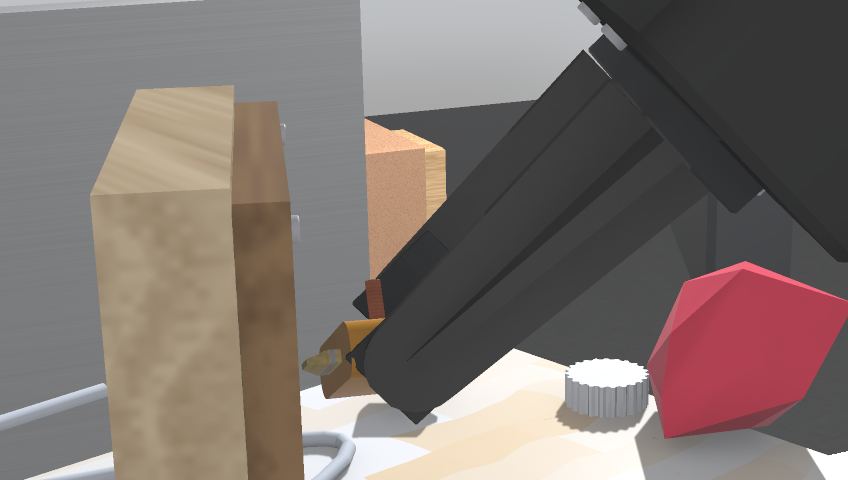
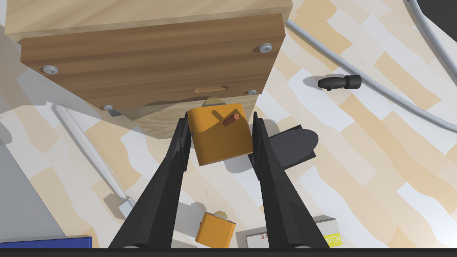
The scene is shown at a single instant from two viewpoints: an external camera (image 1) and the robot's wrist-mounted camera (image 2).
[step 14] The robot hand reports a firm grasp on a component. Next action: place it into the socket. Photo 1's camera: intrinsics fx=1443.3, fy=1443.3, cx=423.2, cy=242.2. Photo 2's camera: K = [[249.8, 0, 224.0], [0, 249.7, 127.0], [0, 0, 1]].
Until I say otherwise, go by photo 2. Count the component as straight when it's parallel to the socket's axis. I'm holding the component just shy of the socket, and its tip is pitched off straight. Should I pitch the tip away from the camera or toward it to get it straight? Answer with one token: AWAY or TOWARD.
AWAY
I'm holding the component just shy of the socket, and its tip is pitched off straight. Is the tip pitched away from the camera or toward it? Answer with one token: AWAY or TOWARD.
TOWARD
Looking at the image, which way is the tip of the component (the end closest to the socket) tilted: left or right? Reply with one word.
left
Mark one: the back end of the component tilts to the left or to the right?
right
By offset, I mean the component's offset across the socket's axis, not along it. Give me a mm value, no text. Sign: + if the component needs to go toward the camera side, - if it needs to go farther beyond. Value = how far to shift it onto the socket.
6
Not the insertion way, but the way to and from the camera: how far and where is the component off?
6 mm too far from the camera
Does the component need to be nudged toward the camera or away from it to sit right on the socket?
Toward it
